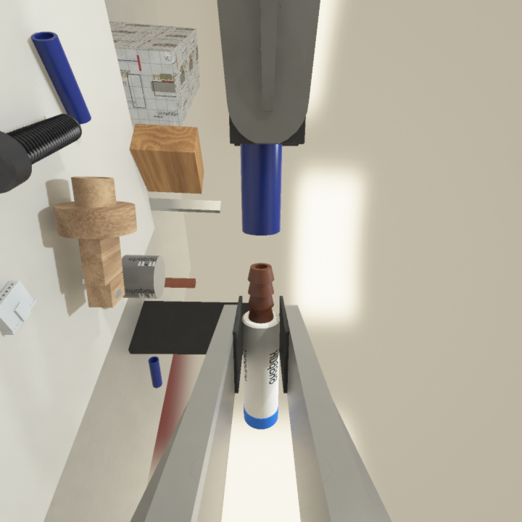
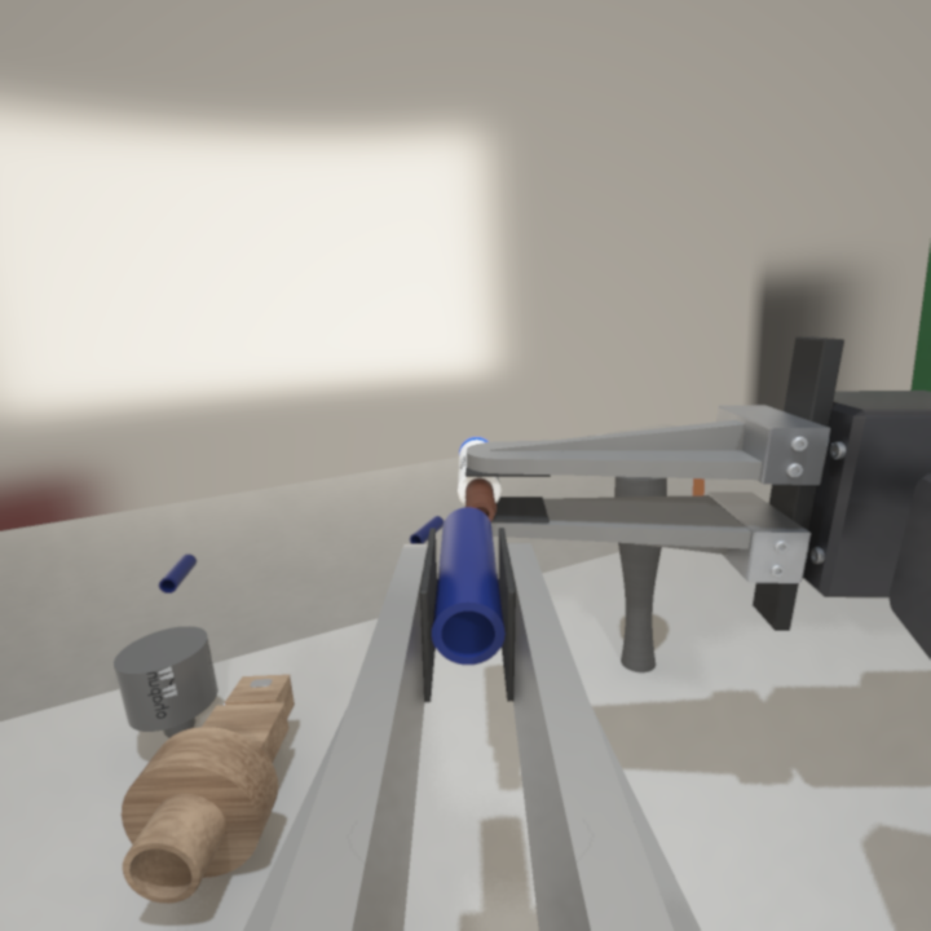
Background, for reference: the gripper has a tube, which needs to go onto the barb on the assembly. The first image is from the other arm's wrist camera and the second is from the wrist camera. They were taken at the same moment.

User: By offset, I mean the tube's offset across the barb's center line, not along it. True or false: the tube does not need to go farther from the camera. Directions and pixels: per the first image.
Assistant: True
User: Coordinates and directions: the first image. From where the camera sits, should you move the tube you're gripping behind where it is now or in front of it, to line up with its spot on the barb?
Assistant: In front
